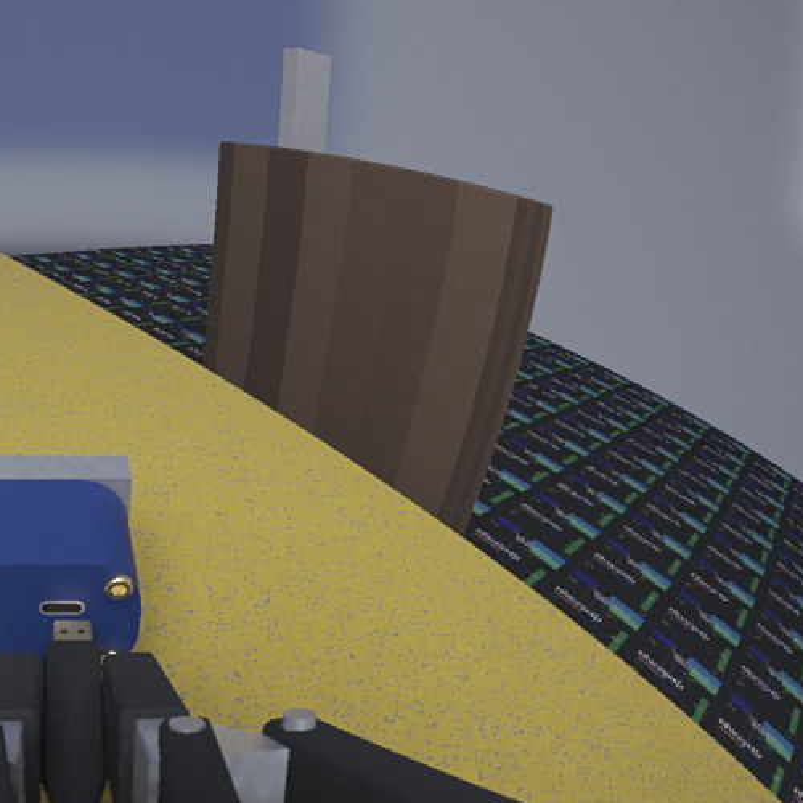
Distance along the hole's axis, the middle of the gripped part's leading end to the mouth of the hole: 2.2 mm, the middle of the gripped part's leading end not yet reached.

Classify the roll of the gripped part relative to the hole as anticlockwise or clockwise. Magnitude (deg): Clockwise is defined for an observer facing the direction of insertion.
0°
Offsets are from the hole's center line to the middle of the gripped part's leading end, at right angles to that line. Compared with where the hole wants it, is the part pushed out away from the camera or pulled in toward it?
Pushed out
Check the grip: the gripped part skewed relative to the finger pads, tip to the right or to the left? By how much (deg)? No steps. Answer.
Right, 1°
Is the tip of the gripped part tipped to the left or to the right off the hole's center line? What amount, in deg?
Right, 1°
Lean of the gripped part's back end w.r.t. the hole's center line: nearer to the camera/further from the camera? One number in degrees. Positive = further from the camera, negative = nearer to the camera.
3
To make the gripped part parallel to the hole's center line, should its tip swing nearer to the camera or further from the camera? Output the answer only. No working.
Further
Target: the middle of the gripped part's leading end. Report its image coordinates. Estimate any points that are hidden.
(72, 623)
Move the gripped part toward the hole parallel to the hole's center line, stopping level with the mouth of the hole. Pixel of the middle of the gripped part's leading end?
(72, 616)
